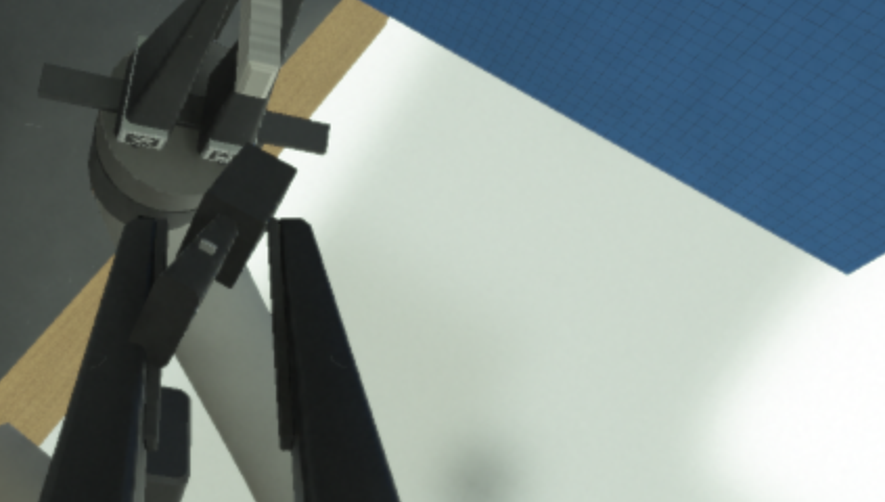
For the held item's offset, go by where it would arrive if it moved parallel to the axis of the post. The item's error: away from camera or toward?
Toward the camera.
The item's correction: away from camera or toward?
Away from the camera.
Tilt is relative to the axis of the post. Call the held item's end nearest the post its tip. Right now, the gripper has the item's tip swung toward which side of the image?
Right
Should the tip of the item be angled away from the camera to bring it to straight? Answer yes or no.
no
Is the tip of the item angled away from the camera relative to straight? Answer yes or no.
yes
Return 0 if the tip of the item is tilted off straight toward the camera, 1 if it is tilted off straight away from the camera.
1
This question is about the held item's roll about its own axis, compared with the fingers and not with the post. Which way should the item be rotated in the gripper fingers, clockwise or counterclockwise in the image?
Counterclockwise
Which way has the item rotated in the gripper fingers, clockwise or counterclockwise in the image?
Clockwise
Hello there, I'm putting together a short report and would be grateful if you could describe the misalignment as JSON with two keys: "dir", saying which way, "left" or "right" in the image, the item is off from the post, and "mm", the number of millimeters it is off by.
{"dir": "right", "mm": 1.1}
